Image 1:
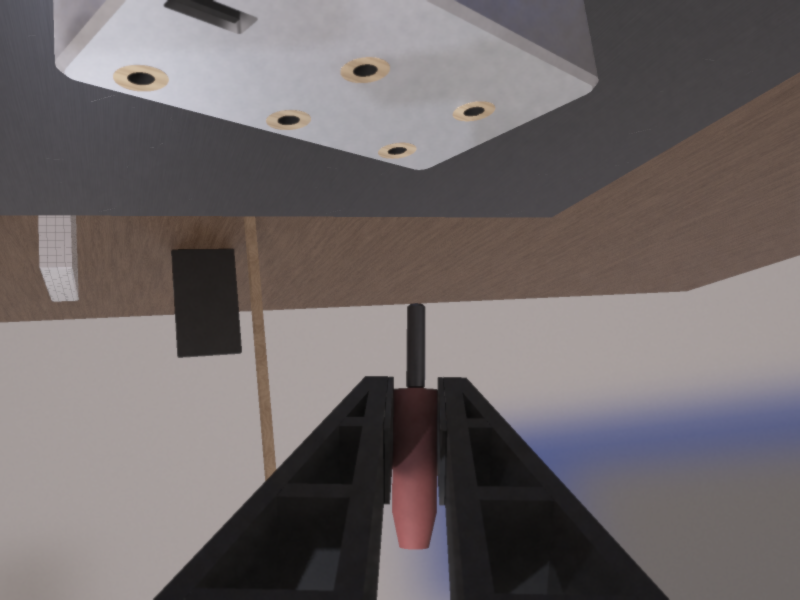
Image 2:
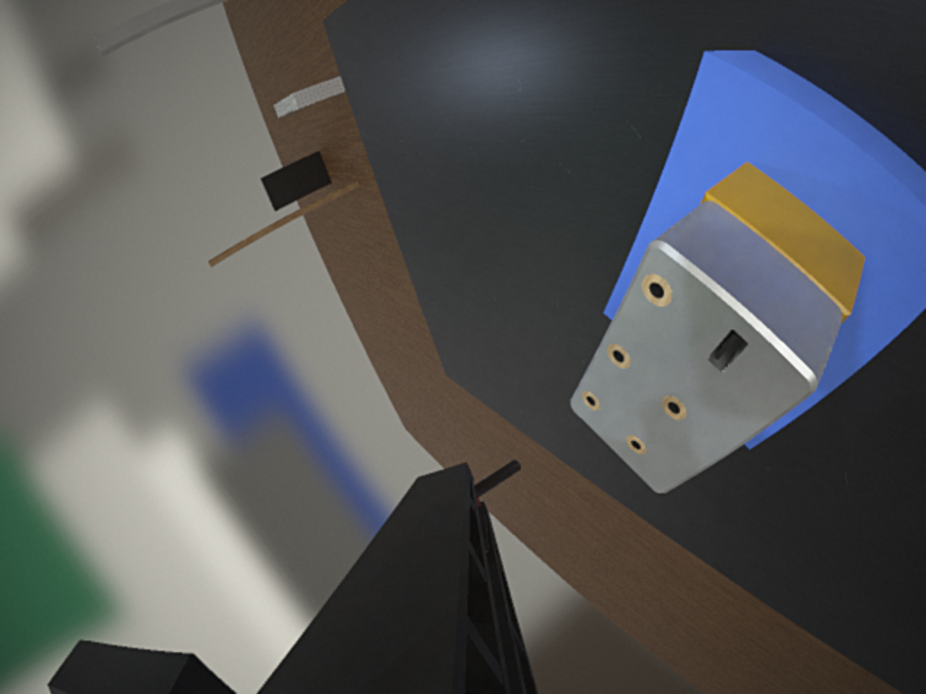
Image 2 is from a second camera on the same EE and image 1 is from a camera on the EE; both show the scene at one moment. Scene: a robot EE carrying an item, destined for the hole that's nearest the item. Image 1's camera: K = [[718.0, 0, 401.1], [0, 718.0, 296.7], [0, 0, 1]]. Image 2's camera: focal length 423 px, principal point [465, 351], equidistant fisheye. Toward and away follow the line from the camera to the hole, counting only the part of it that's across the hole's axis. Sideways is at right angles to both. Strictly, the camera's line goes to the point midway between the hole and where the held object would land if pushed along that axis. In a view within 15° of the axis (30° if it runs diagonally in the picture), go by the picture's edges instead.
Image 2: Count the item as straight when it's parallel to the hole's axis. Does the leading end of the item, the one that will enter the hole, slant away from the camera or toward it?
away
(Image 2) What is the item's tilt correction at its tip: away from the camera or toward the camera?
The tip needs 4.4° toward the camera.
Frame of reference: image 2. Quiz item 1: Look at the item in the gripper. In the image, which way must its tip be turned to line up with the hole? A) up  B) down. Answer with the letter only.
A
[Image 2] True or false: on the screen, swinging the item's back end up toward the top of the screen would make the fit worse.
True
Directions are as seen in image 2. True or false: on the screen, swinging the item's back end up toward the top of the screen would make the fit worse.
True
